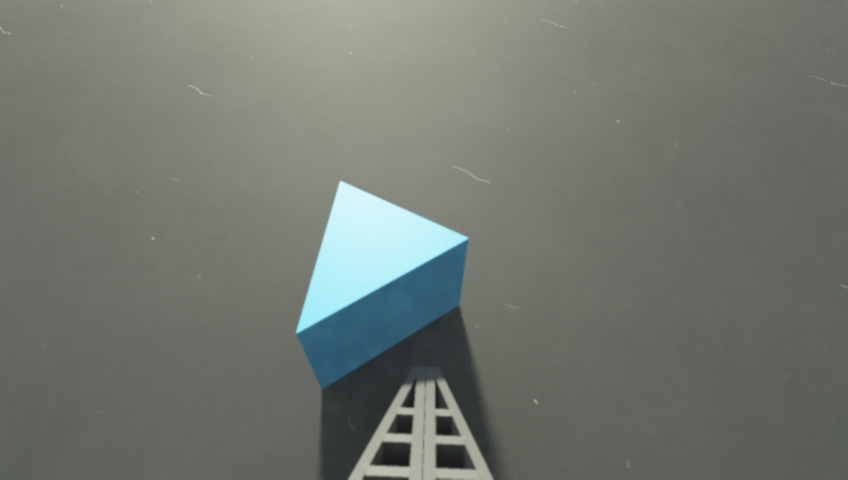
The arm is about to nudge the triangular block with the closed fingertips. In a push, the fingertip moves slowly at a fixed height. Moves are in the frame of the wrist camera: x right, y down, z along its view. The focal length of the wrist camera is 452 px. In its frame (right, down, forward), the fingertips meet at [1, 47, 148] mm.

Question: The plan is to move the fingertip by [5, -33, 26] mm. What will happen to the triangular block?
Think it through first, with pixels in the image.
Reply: The push goes from [425, 382] to [437, 275].
In the image, it goes mostly up.
The center of mass is at [375, 280]. Projected to the push's height, it's at [377, 293].
The push's line passes right of the center of mass.
Pushing up, right of the center of mass, turns it counterclockwise.
Answer: It slides, and turns counterclockwise by about 25° (seen from above).

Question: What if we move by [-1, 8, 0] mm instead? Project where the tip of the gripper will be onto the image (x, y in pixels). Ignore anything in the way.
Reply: [422, 407]

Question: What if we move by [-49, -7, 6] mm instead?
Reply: [281, 356]

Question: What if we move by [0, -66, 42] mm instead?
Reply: [425, 194]

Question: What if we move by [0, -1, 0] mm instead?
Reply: [425, 378]

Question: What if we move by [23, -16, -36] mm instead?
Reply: [518, 365]
